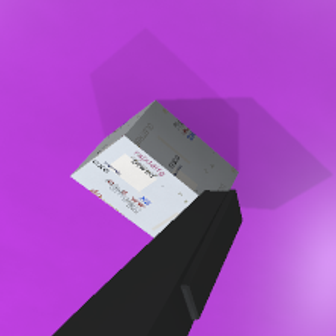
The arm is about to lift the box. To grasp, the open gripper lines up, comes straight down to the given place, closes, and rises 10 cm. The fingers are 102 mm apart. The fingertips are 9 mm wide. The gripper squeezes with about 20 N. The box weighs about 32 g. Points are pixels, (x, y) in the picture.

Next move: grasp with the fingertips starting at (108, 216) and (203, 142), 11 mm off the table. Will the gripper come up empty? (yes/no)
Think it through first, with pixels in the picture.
Way in: clear.
The fingers overlap it by 25 mm from their tips.
Width at the pads: 50 mm
Once gripped, the pads press on it head-on.
Weight: about 32 g
Center of mass: (160, 173), 3 mm horizontally from the middle of where it's gripped
The pads can hold that.
Answer: no
